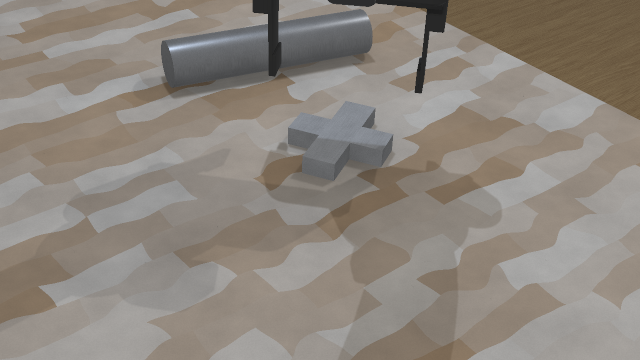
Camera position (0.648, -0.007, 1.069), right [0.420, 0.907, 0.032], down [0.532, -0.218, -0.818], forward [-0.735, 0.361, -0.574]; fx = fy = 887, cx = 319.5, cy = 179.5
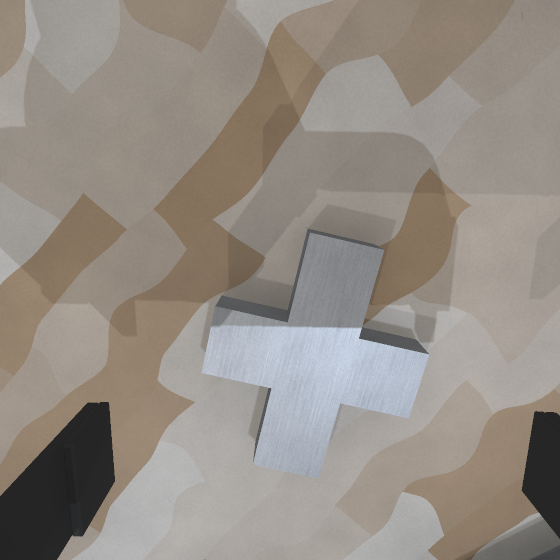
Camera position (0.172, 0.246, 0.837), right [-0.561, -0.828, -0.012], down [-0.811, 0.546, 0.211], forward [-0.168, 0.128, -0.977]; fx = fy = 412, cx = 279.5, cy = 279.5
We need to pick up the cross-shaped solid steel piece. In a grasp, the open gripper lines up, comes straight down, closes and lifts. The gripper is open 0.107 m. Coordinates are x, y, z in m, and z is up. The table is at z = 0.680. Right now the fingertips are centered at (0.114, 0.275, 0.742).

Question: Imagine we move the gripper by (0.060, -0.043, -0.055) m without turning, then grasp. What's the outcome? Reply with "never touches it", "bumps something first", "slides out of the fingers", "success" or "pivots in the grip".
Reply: never touches it
